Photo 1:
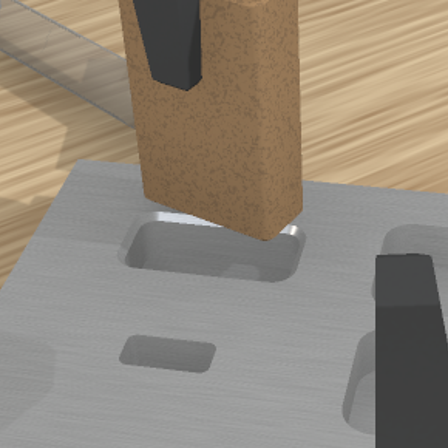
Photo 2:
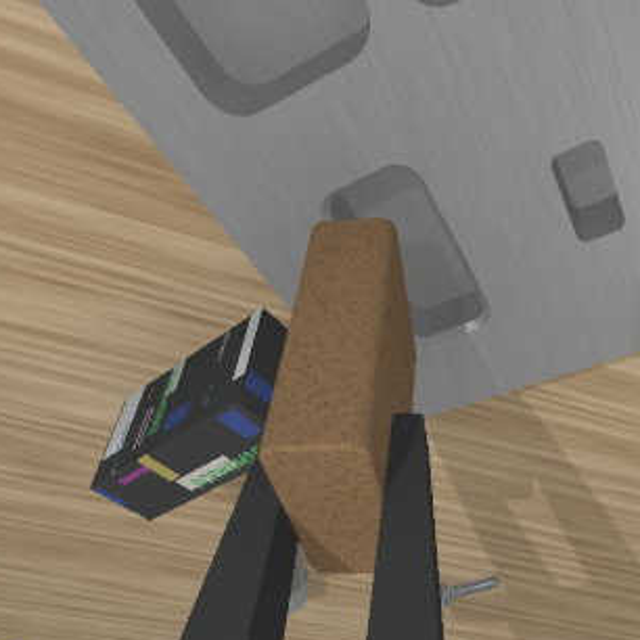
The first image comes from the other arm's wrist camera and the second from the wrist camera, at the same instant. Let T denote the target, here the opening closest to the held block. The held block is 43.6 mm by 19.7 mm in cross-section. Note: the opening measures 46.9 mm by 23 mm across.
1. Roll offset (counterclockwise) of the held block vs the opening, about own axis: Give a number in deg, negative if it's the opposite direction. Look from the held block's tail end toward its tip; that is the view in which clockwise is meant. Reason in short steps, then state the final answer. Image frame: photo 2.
Across its tip, its midline runs from [333, 298] to [404, 294]
Matched to the opening, that would run from [338, 309] to [400, 284]
So it's rolled about 21° clockwise
Final answer: -21
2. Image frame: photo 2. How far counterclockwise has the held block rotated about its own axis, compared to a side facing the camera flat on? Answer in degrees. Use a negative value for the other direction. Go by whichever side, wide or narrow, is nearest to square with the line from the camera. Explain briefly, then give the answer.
Across its tip, its midline runs from [333, 298] to [404, 294]
Square to the camera, that would run from [332, 290] to [404, 303]
So it's rolled about 17° counterclockwise
Final answer: 17
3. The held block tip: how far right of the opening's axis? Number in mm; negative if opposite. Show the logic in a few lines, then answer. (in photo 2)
Tip at [368, 296], opening at [411, 267]
Gap along the axis ≈ 6.5 mm
Pushed straight in, it lands at [371, 280]
Its miss has a component of 38.3 px left
Scale that way ≈ 3.96 px/mm
Offset = 38.3 / 3.96 = 9.7 mm
Final answer: -9.7
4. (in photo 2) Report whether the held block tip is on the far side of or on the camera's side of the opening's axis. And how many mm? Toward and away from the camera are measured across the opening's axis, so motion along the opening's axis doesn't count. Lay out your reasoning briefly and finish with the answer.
Photo 2: tip at [368, 296], opening at [411, 267]
Photo 1: tip at [223, 203], opening at [212, 245]
Let g be the gap along the axis, d the offset away from photo 2's camera, and s the offset to the right in photo 2
s ≈ -9.7 mm
In photo 2 it looks 8.2 mm out along the axis: 0.59 g + 0.81 d + 0.04 s = 8.2
In photo 1 it looks 11.5 mm out along the axis: 0.81 g + 0.47 d - 0.36 s = 11.5
Solving: g = 6.5 mm, d = 5.9 mm
Final answer: 5.9 mm to the far side
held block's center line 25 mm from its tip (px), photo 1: [216, 125]
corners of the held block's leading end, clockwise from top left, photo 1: [143, 197], [181, 167], [303, 209], [268, 243]
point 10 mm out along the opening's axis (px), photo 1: [209, 215]
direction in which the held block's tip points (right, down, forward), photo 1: [0.02, 0.71, 0.70]
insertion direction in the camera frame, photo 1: [0.02, 0.71, 0.70]
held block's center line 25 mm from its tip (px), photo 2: [358, 366]
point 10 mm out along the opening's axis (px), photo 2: [408, 292]
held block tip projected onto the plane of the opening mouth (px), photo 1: [224, 222]
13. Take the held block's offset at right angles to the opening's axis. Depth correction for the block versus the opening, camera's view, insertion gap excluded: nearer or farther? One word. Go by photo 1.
nearer
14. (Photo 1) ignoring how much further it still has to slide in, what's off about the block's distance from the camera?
it's too far
